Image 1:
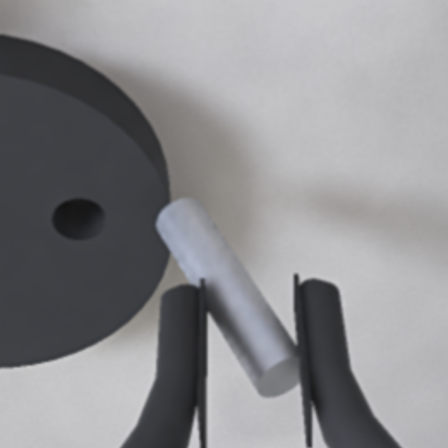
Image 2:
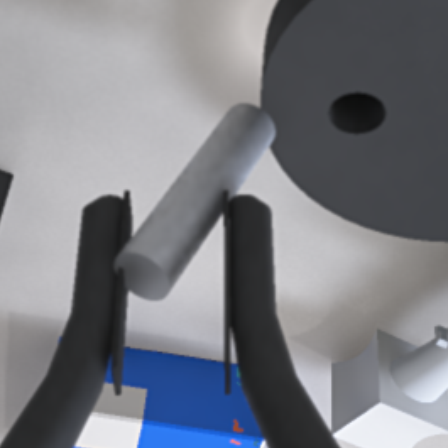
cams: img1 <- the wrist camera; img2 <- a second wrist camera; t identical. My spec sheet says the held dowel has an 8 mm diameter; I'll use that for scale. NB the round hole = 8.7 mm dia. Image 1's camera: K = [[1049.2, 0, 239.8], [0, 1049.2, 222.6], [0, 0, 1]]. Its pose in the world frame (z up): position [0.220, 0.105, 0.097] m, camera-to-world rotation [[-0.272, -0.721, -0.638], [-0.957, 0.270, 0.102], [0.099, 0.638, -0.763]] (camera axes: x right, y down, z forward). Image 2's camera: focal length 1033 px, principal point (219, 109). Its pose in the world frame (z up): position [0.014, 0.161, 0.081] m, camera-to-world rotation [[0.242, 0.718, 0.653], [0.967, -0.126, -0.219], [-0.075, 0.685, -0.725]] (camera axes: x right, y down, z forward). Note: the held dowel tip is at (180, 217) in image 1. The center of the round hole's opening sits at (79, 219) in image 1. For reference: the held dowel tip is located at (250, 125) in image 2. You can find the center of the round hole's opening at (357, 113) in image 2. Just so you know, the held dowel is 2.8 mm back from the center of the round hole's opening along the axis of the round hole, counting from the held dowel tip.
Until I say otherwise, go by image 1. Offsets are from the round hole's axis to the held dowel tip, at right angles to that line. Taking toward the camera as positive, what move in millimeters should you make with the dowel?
-2 mm

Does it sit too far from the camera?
No.

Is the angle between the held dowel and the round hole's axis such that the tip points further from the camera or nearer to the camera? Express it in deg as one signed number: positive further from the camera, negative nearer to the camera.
-4

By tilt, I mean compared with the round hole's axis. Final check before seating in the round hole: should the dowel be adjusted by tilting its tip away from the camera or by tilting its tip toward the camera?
It should be adjusted by tilting its tip 4° away from the camera.

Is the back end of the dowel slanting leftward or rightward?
It slants rightward.
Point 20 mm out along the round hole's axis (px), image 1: (76, 307)
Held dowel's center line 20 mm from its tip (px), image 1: (236, 305)
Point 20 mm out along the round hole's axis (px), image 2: (360, 214)
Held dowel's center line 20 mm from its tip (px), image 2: (191, 207)
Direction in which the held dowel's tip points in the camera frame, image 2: [0.42, -0.55, 0.72]
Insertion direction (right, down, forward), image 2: [0.07, -0.69, 0.72]
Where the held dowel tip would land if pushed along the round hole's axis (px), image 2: (251, 112)
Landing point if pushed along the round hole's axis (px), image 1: (179, 206)

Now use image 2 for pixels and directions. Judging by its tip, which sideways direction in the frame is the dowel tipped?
Right

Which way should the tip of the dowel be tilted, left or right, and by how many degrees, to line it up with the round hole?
Left, 20 degrees
